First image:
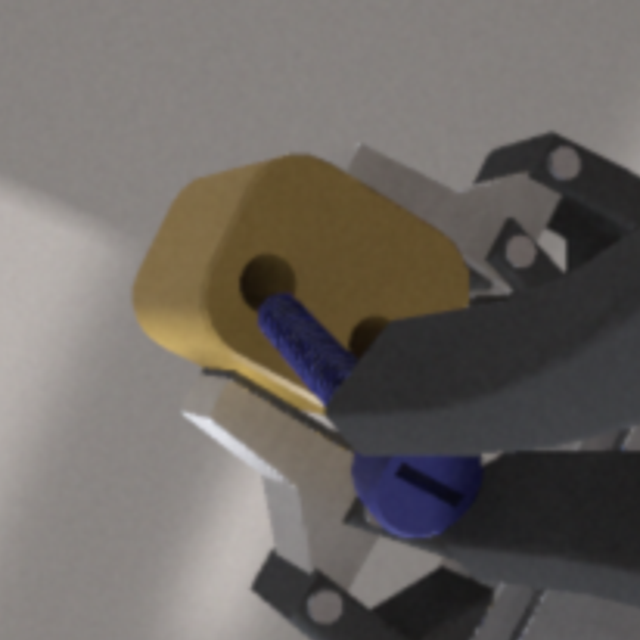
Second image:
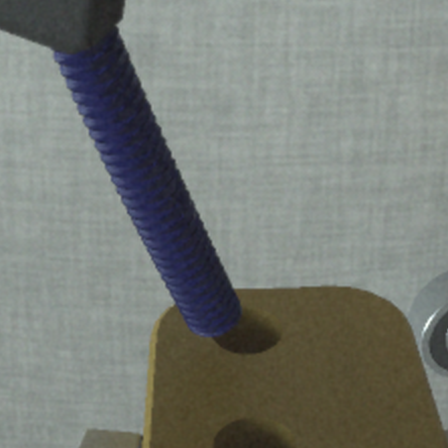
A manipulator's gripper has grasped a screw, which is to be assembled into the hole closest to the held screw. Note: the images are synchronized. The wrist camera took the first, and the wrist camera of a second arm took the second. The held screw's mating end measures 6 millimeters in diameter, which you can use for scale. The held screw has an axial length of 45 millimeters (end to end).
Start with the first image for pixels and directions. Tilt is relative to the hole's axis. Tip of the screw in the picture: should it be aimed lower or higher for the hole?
lower

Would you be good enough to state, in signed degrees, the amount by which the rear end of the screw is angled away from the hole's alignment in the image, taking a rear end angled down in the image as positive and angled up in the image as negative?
+18°

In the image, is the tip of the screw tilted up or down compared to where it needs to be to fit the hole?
up

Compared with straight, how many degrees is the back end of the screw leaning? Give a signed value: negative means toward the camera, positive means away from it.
-2°

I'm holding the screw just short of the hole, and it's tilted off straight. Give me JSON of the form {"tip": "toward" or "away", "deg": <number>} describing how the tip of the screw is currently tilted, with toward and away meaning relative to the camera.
{"tip": "away", "deg": 2}

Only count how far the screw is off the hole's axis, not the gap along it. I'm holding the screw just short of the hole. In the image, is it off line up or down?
down

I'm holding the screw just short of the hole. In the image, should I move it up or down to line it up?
up
